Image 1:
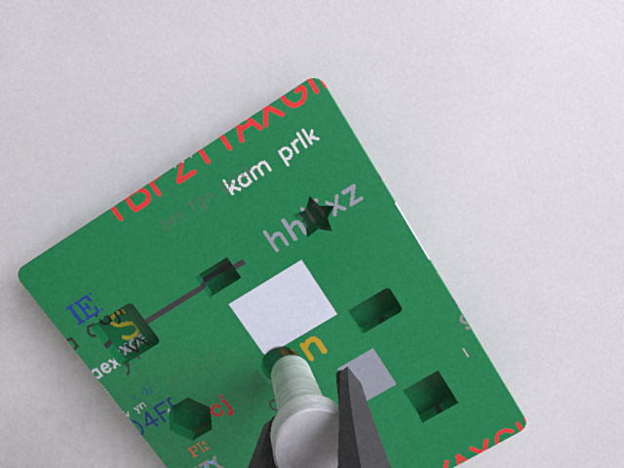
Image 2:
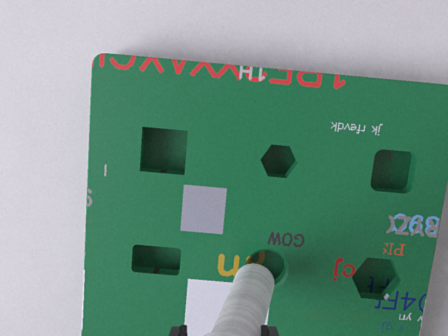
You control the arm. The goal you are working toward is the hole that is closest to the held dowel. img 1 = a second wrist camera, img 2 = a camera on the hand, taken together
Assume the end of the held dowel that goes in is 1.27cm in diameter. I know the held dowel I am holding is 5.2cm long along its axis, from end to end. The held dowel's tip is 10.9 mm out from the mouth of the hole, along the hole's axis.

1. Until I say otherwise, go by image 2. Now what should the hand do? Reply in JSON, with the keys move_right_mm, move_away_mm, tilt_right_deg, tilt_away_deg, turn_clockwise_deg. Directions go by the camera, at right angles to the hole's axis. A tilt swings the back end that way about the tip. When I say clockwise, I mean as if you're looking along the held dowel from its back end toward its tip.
{"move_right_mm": 4.6, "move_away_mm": 1.2, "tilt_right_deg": 13, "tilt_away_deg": -1, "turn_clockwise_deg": 0}
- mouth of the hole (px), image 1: (280, 366)
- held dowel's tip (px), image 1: (291, 374)
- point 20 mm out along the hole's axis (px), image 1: (276, 397)
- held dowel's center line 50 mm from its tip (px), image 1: (313, 445)
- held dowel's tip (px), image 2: (254, 282)
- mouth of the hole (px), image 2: (266, 269)
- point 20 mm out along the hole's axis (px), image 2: (272, 295)
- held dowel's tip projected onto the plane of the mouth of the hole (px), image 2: (252, 268)
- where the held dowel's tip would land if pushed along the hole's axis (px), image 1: (292, 359)
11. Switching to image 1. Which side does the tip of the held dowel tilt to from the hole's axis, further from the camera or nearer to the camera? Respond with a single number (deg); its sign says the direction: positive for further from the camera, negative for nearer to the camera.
11
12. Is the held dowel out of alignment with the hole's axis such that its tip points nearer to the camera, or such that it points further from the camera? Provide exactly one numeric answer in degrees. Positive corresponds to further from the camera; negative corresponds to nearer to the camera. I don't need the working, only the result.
11
